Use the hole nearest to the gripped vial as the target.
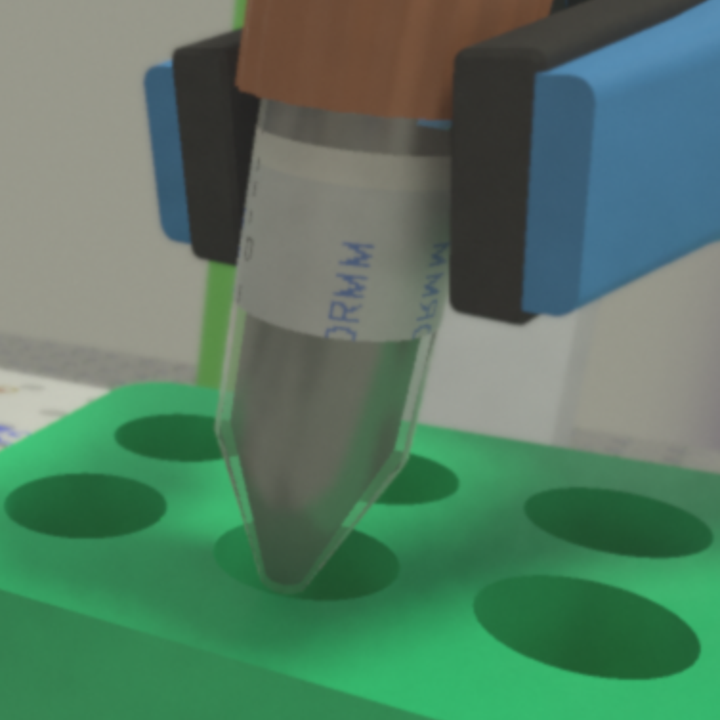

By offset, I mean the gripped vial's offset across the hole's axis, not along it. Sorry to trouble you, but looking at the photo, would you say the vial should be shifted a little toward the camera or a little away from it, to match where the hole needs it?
away
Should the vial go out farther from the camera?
Yes
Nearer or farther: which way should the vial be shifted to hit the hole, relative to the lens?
Farther
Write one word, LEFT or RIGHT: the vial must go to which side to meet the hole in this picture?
RIGHT
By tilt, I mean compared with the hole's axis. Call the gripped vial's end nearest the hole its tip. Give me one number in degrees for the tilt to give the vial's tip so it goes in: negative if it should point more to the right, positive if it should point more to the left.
-5°
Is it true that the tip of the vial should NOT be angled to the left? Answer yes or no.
yes
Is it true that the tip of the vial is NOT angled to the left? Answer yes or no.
no
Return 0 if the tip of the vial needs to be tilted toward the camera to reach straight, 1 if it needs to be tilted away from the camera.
0
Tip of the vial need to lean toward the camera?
Yes
